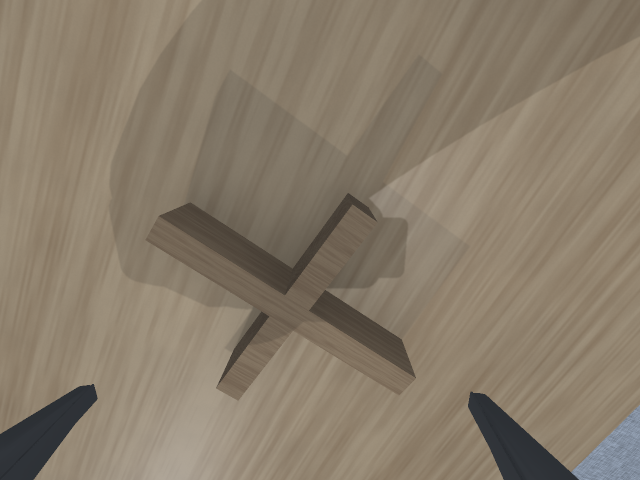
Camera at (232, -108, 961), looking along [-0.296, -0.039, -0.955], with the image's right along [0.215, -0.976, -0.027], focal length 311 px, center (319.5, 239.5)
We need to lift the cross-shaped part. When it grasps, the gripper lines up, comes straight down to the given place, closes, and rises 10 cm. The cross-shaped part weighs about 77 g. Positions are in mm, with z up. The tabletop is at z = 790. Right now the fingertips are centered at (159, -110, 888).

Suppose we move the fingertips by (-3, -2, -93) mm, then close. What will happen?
It's held firmly, and lifts cleanly.

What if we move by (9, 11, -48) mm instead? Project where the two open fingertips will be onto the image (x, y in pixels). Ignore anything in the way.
(148, 286) and (403, 288)

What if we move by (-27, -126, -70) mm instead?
(414, 377) and (617, 381)

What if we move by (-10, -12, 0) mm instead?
(136, 423) and (497, 431)

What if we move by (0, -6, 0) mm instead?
(115, 394) and (486, 401)

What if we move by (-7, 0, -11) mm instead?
(118, 384) and (446, 390)

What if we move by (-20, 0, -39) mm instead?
(160, 358) and (413, 362)
